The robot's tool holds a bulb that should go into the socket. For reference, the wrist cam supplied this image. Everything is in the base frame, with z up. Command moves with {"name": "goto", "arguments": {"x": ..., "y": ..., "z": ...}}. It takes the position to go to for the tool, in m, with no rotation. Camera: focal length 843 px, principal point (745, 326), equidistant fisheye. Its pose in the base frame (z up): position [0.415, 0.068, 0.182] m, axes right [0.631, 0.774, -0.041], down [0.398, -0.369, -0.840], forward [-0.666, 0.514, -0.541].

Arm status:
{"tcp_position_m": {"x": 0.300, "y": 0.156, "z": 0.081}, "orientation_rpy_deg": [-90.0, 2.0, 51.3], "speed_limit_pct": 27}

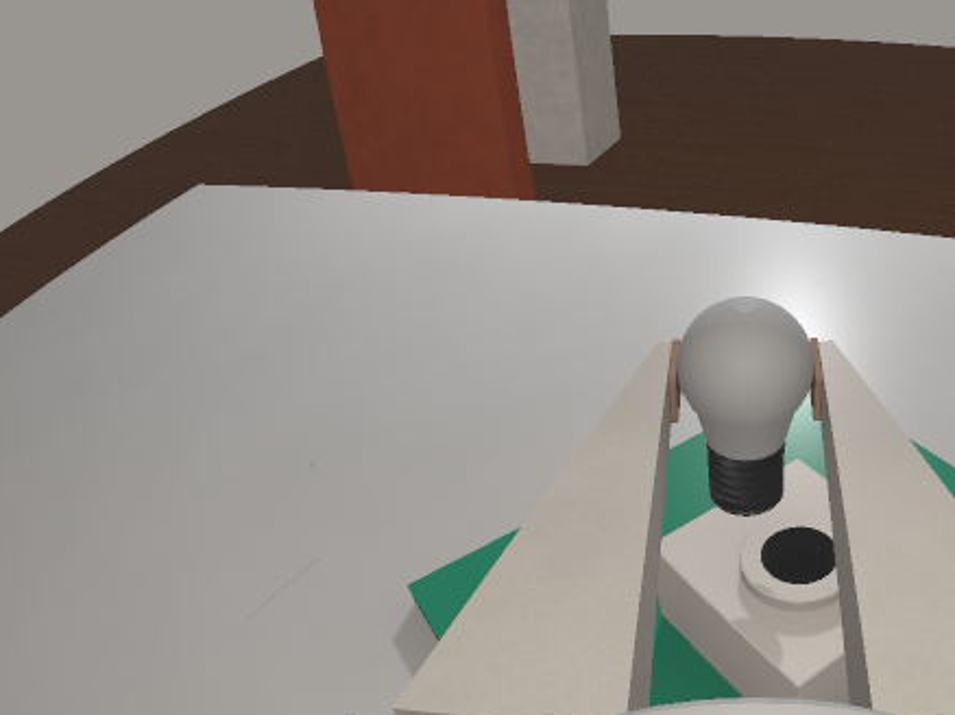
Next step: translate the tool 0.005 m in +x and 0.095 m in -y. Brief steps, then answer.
Now at {"x": 0.300, "y": 0.156, "z": 0.081}
Move by {"x": 0.005, "y": -0.095, "z": 0.000}
x: 0.300 + 0.005 = 0.305
y: 0.156 - 0.095 = 0.061
z: 0.081 + 0.000 = 0.081
Answer: {"name": "goto", "arguments": {"x": 0.305, "y": 0.061, "z": 0.081}}
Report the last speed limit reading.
27%
